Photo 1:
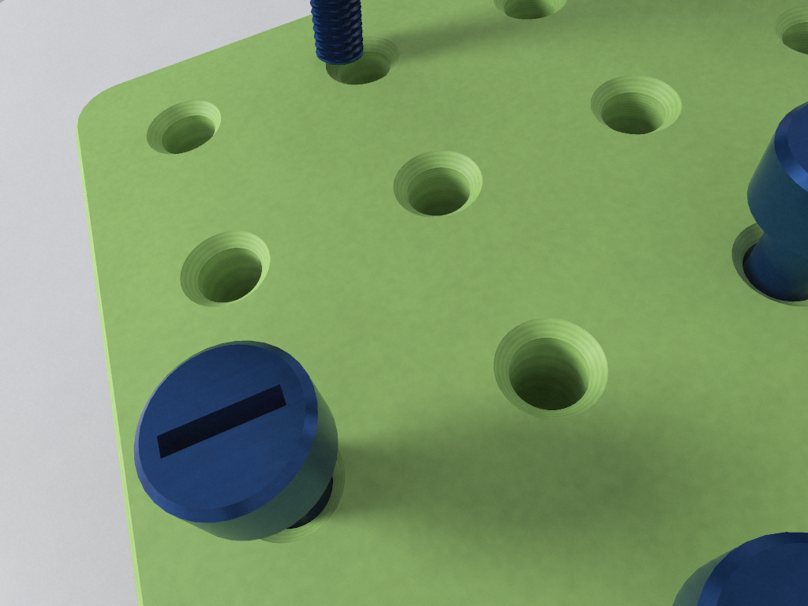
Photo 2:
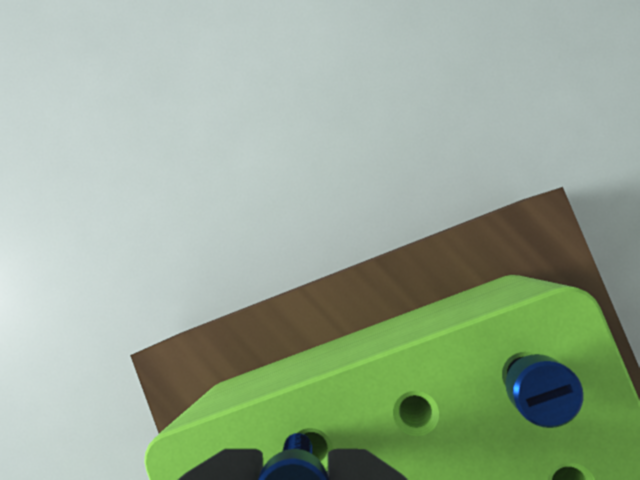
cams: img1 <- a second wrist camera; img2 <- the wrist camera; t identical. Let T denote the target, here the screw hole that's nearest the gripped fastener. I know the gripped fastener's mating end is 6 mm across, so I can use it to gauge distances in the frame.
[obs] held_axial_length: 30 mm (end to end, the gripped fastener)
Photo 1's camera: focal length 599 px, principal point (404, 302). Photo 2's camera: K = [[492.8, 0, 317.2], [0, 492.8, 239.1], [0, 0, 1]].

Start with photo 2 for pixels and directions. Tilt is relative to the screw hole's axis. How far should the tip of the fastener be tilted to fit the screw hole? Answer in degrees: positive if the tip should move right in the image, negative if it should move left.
+4.3°
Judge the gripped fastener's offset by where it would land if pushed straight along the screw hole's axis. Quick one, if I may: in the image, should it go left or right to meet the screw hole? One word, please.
right
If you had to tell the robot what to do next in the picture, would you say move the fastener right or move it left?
I'd say move it right.
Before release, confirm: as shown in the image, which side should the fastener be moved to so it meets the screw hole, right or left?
Right
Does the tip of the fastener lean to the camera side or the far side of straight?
It leans to the far side, by 10.5°.
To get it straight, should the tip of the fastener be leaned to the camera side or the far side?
Lean it 10.5° to the camera side.
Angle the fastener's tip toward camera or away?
toward
